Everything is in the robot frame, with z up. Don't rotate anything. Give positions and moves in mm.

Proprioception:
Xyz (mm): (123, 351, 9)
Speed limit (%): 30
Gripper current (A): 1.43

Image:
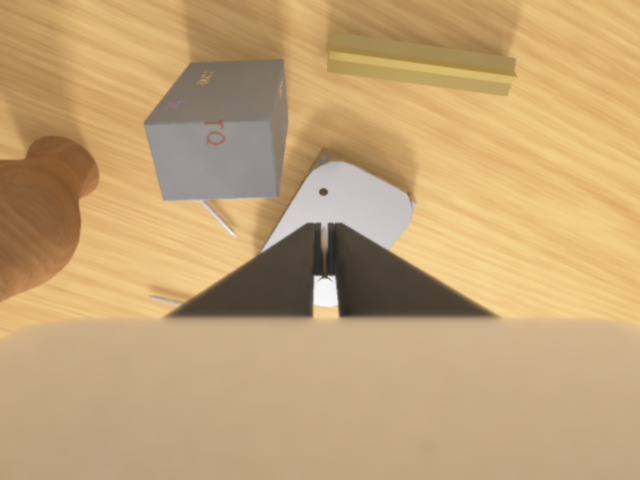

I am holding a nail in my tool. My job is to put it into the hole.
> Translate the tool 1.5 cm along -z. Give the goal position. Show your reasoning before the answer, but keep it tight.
Now at (123, 351, 9)
Move by (0, 0, -15)
x: 123 + 0 = 123
y: 351 + 0 = 351
z: 9 - 15 = -6
=> (123, 351, -6)
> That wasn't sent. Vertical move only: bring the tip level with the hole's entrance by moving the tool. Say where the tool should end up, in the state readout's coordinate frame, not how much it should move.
(123, 351, -17)
